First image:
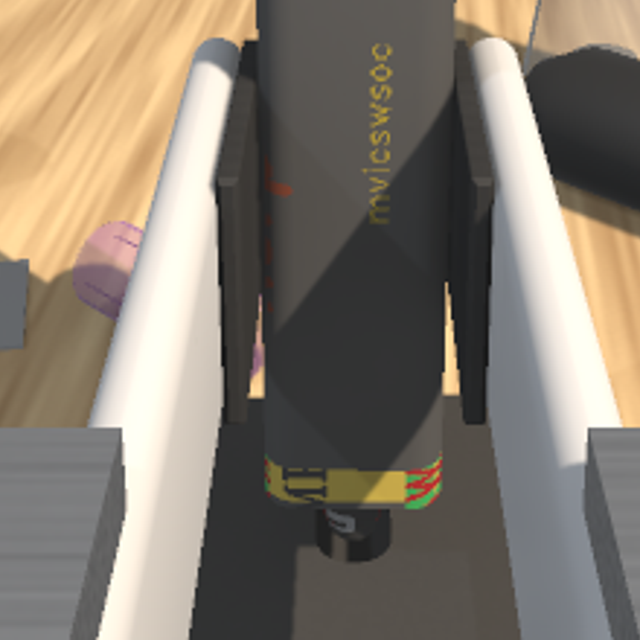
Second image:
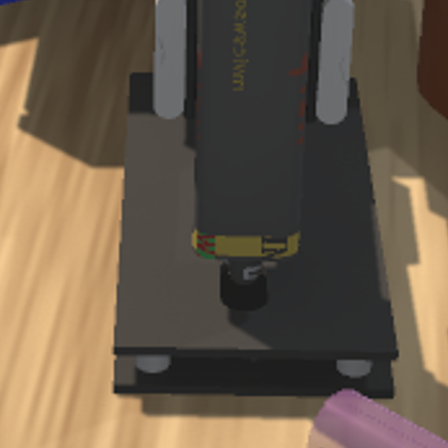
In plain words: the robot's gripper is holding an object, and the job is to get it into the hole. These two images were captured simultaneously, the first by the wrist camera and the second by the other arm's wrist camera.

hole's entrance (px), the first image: [352, 506]
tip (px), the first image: [352, 503]
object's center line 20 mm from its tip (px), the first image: [353, 315]
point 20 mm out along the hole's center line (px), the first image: [352, 321]
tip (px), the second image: [243, 267]
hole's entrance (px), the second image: [243, 284]
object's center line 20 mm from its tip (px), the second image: [248, 149]
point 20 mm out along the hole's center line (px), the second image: [248, 167]
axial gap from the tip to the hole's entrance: 1.8 mm
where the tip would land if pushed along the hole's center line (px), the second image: [243, 277]
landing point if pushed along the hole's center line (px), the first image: [352, 519]
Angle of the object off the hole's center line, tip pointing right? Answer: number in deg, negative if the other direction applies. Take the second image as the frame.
0
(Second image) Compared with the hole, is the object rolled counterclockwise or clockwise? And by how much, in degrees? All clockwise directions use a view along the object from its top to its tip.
1° clockwise
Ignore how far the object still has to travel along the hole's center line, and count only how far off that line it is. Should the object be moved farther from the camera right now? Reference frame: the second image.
No
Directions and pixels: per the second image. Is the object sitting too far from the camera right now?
Yes
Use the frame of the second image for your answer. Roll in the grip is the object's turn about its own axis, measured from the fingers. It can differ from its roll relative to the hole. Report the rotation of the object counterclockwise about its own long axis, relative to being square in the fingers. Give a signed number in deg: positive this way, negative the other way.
0
